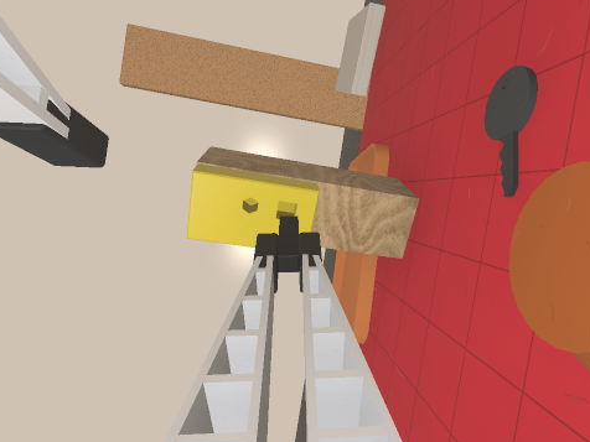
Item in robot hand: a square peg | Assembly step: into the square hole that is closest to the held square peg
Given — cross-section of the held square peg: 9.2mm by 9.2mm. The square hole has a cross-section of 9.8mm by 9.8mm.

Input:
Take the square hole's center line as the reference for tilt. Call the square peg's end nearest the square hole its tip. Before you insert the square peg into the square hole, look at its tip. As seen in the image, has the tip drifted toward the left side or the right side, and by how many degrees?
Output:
The right side, 3 degrees
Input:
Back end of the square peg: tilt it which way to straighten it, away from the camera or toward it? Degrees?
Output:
Toward the camera, 11°
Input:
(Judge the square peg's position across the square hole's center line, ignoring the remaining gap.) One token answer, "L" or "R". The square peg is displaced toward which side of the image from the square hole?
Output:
R
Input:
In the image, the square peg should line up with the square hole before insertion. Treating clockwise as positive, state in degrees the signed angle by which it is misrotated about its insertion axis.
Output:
-11°
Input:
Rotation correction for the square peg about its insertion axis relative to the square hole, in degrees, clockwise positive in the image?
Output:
+11
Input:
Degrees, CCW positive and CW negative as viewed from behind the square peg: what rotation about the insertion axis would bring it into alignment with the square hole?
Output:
-11°
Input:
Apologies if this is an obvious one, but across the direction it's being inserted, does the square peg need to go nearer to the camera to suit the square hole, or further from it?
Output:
nearer
